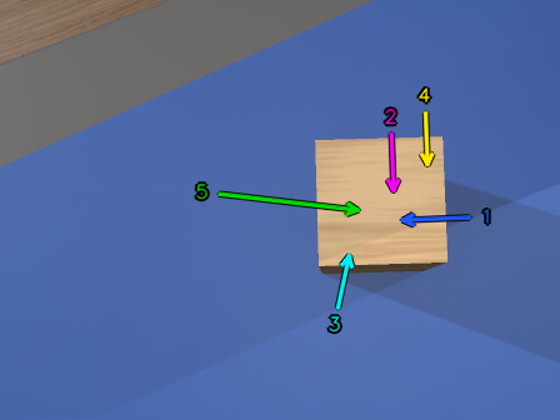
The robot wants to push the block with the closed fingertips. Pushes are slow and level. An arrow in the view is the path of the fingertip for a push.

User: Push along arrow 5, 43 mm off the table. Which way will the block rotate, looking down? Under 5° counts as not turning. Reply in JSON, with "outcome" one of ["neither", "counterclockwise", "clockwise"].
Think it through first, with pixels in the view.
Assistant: The push goes from (219, 194) to (357, 210).
In the view, it goes mostly right.
The center of mass is at (375, 212).
The push's line passes through the center of mass.
Pushing right, through the center of mass, slides it with almost no turn.
Answer: {"outcome": "neither"}
